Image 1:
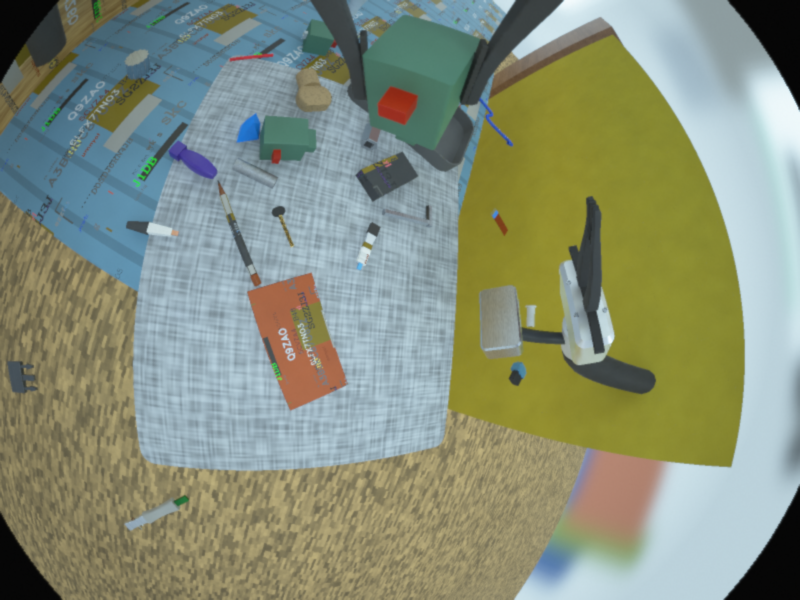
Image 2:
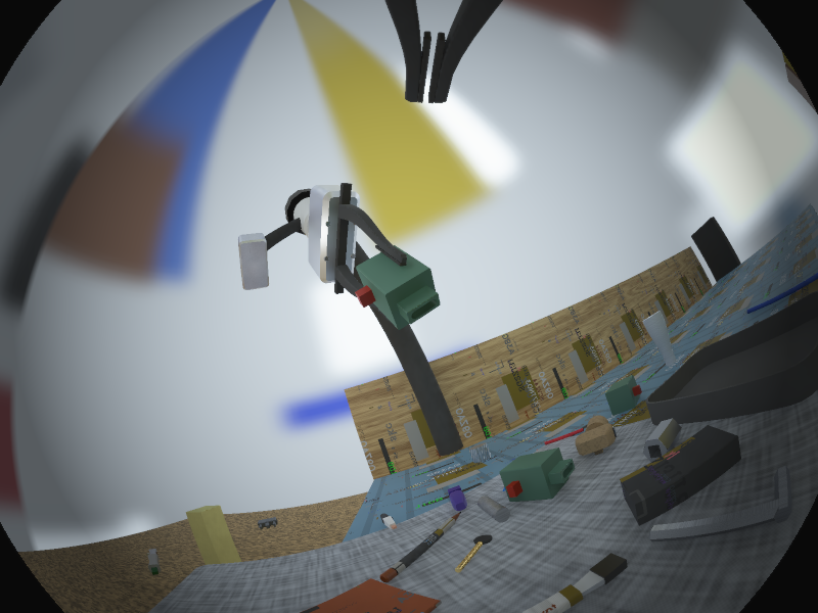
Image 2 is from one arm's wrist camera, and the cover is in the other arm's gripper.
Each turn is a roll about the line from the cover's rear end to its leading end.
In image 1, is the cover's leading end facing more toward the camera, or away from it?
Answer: away
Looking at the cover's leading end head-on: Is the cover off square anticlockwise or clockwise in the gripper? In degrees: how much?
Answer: anticlockwise, 25°
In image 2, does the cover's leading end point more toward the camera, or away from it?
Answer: toward
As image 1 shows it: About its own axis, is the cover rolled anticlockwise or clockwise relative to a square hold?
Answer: clockwise
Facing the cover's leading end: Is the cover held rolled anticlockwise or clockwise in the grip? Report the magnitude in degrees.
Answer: anticlockwise, 25°
